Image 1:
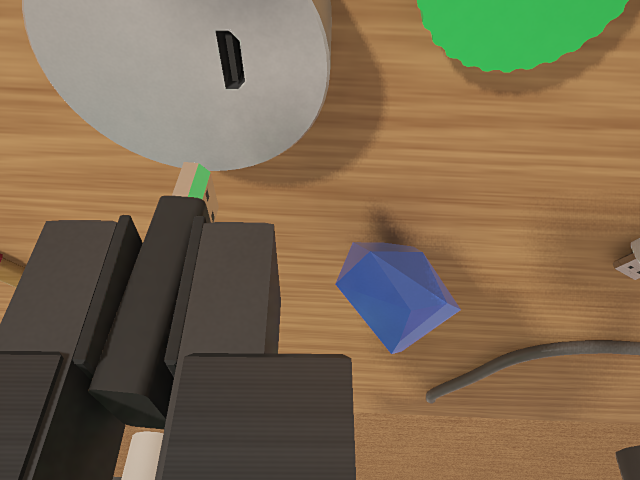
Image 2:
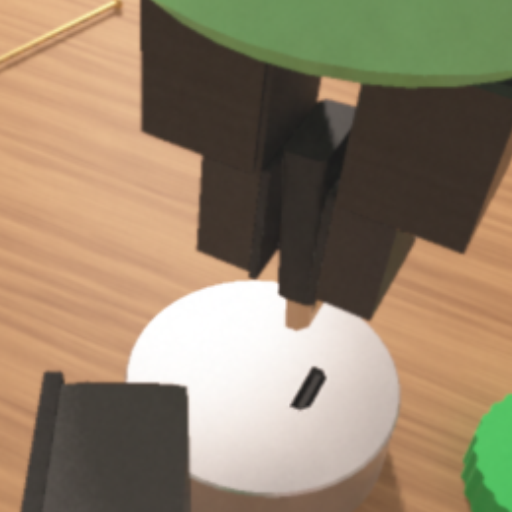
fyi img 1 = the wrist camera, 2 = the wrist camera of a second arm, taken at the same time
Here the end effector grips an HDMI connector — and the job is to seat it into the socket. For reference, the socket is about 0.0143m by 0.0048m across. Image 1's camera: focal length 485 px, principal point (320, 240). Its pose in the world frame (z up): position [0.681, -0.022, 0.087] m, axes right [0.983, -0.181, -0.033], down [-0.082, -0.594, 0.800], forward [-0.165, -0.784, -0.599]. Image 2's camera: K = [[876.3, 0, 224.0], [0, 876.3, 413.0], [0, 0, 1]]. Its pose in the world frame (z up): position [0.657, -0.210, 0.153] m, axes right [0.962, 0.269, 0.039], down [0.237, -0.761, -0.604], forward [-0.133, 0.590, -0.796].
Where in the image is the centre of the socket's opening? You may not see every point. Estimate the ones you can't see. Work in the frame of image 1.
(231, 61)
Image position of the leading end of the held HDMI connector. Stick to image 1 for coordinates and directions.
(203, 188)
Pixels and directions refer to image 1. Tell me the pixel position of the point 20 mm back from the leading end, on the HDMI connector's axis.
(175, 277)
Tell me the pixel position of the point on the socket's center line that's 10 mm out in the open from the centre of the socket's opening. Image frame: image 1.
(224, 89)
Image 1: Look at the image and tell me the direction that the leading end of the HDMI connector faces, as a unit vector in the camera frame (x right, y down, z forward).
[0.09, -0.80, 0.59]
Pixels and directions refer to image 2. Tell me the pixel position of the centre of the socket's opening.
(309, 389)
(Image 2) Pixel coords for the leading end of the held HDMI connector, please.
(308, 309)
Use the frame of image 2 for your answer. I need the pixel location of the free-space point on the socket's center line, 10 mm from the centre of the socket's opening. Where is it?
(315, 361)
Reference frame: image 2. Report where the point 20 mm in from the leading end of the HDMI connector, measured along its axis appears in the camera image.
(314, 232)
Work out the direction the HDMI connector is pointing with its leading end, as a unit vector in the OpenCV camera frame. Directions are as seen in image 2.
[0.02, 0.61, 0.79]
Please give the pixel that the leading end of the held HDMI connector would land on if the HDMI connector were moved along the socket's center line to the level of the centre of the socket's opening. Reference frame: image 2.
(292, 405)
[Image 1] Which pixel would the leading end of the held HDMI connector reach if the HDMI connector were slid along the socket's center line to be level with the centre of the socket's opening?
(228, 85)
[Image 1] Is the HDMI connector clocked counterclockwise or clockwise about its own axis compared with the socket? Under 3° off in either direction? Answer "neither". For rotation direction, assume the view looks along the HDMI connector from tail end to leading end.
neither
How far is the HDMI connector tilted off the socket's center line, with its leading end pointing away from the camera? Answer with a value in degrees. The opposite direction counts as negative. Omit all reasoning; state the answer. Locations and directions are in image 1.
-2
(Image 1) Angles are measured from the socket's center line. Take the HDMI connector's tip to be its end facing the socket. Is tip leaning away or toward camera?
toward
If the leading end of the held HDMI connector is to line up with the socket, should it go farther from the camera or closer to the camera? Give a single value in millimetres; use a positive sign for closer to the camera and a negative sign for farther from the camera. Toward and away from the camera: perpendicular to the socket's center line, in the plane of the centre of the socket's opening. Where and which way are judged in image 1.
6.5
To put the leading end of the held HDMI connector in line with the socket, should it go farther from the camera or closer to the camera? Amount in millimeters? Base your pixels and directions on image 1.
6.5 mm closer
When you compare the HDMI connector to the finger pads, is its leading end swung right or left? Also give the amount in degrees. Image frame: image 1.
5° right
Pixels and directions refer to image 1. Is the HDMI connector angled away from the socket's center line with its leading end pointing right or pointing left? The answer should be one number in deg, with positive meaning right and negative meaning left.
3
